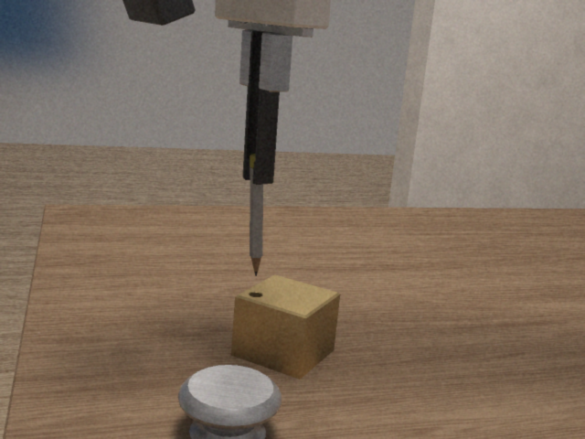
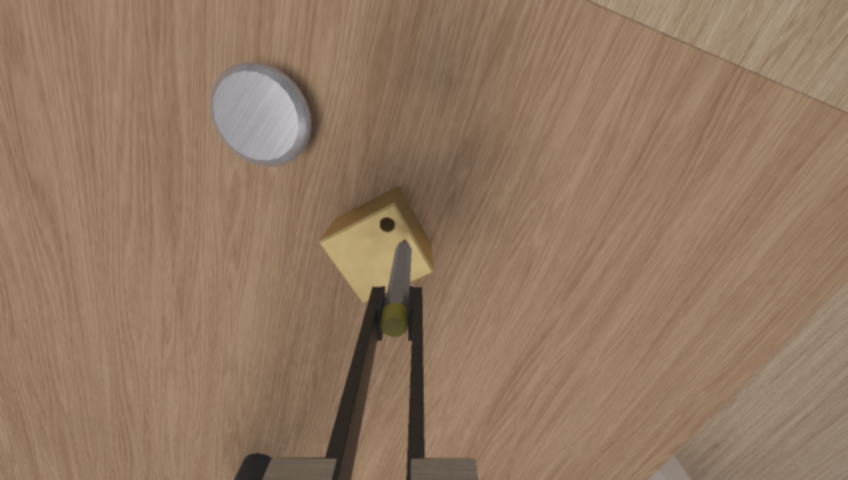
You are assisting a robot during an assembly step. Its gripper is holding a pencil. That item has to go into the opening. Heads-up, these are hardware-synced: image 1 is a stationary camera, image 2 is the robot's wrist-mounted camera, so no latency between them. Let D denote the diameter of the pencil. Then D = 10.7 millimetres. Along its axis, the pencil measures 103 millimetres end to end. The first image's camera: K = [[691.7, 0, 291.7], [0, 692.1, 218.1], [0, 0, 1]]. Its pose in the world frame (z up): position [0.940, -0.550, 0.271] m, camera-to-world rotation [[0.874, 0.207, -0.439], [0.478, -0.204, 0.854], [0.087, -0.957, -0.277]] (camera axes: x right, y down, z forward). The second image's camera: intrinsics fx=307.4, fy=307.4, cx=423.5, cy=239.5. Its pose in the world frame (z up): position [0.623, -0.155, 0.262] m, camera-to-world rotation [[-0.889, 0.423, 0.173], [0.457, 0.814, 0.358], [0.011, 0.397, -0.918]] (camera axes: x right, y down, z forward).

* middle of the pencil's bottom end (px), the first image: [255, 276]
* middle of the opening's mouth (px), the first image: [255, 294]
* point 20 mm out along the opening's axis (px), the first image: [257, 271]
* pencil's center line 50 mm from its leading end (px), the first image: [256, 218]
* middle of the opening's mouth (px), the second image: [387, 224]
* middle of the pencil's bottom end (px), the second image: [404, 239]
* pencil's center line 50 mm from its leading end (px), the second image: [401, 269]
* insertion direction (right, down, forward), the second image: [-0.01, -0.40, 0.92]
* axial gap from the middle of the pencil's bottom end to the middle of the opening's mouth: 10.3 mm
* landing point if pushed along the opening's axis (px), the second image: [405, 234]
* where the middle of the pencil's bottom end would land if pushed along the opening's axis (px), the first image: [255, 287]
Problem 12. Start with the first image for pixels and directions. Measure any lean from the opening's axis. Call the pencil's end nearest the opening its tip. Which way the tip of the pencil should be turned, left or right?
It should be turned to the left.
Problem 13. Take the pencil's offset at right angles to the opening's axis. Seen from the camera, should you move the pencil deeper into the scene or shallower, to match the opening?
Shallower
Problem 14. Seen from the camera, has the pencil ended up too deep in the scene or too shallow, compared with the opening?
Too deep
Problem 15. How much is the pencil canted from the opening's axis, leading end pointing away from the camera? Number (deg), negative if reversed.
2
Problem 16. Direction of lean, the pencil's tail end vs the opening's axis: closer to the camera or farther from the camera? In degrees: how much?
closer, 2°
